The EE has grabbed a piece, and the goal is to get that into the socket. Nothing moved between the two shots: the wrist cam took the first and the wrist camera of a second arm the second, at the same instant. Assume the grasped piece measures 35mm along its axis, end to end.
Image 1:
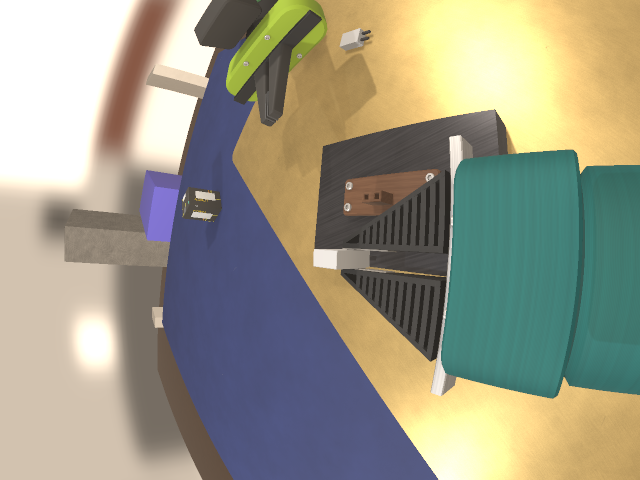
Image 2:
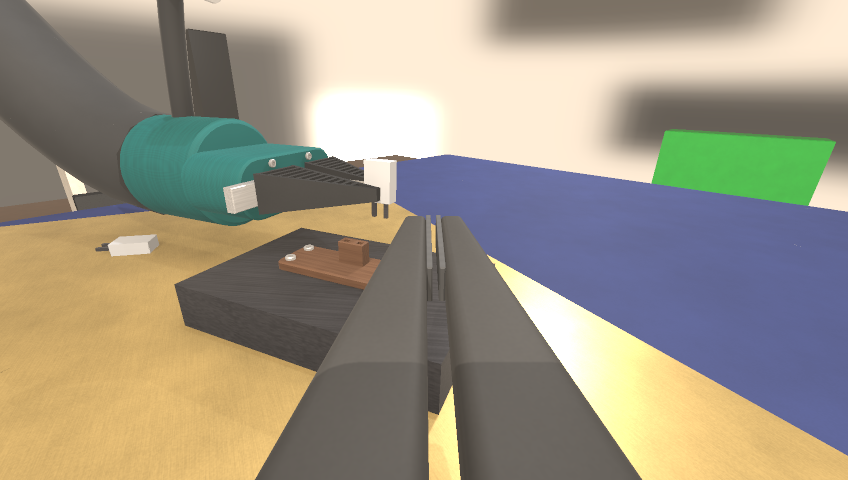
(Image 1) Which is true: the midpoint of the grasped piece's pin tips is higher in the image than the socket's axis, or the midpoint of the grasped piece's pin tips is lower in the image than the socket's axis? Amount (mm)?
35 mm lower
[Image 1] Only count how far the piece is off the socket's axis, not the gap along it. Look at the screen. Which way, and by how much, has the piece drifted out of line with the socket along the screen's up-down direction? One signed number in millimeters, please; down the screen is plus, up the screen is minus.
+35 mm
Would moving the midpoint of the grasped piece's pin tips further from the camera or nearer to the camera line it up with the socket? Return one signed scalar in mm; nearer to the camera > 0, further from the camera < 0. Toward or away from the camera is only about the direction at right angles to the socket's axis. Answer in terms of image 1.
-8
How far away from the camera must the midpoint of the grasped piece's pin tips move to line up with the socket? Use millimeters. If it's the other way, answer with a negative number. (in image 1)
+8
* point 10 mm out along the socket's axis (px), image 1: (360, 193)
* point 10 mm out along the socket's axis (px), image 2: (352, 223)
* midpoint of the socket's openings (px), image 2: (353, 241)
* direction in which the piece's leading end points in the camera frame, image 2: [-0.04, 0.94, 0.33]
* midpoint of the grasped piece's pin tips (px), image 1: (369, 257)
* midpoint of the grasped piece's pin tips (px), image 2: (380, 217)
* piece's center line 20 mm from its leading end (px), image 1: (345, 258)
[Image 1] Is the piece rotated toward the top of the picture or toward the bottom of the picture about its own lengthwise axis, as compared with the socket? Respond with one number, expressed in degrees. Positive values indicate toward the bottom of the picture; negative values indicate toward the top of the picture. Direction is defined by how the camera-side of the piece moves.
-1.2
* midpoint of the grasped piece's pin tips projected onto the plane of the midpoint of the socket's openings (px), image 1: (371, 257)
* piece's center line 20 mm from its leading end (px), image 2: (380, 184)
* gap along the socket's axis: 2 mm
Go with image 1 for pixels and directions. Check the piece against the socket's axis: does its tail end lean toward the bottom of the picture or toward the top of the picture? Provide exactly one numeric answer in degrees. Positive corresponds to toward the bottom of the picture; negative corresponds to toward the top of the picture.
+2.7
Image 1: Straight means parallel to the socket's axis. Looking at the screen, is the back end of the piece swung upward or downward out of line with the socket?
downward
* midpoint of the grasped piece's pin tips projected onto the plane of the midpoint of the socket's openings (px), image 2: (380, 220)
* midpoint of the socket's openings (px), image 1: (371, 196)
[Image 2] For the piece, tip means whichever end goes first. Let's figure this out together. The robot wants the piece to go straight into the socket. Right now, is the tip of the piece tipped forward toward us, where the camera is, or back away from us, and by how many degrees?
Forward toward us, 2.2 degrees.
